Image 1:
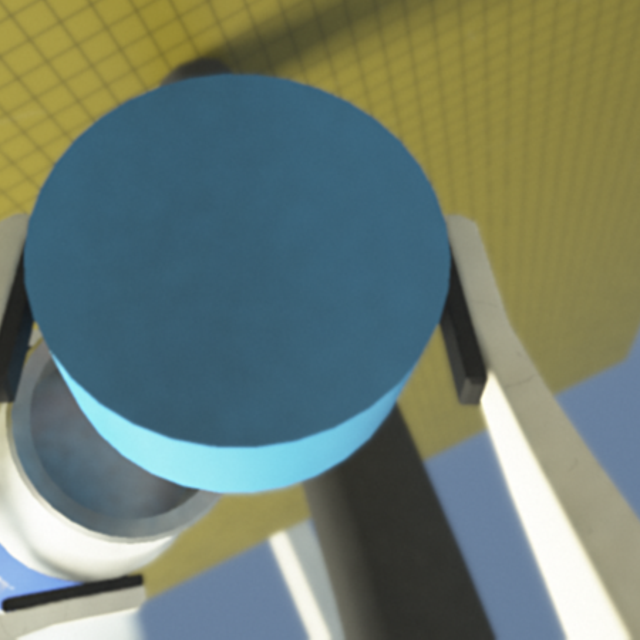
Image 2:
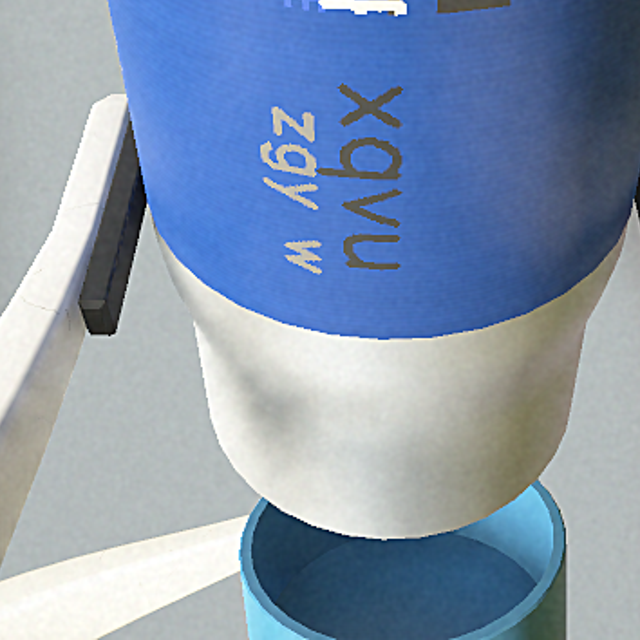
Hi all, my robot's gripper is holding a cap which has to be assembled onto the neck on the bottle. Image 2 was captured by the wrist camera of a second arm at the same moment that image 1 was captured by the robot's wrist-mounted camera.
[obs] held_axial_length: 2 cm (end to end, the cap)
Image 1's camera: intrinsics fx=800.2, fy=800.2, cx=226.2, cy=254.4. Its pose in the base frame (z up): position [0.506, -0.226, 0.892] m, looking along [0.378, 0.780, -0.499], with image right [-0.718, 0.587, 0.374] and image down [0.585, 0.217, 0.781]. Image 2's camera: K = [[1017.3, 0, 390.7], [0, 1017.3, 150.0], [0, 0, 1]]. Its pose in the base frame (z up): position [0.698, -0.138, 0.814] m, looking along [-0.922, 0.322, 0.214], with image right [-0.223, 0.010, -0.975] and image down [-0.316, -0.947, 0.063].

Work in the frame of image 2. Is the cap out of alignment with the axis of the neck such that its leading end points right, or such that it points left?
Left
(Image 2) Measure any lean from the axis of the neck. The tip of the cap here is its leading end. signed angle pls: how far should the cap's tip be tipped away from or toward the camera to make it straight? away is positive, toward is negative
-21°
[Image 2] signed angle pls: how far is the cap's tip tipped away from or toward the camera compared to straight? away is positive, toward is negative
+21°
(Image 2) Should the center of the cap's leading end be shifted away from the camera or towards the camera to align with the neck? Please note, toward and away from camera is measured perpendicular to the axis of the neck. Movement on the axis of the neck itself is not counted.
Towards
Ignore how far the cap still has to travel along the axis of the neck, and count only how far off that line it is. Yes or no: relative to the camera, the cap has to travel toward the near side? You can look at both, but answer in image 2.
Yes
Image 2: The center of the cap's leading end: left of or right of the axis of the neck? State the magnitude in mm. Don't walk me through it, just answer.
Right, 1.6 mm
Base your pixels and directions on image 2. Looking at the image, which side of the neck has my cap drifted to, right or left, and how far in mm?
Right, 1.6 mm
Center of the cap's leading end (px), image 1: (236,313)
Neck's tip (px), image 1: (131,416)
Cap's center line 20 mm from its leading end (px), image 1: (236,237)
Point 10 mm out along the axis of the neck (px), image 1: (147,397)
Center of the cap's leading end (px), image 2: (401,529)
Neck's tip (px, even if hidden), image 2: (390,377)
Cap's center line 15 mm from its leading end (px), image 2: (407,615)
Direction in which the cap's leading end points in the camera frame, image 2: [-0.06, -0.95, -0.31]
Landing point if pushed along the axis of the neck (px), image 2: (404,347)
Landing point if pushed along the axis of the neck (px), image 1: (154,403)
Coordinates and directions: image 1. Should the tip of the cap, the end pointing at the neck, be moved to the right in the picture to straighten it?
No
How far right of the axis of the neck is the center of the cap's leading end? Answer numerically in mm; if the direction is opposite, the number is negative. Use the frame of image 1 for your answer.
3.9
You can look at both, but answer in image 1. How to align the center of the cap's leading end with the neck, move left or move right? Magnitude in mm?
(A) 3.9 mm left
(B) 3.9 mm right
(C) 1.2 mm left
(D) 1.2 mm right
A
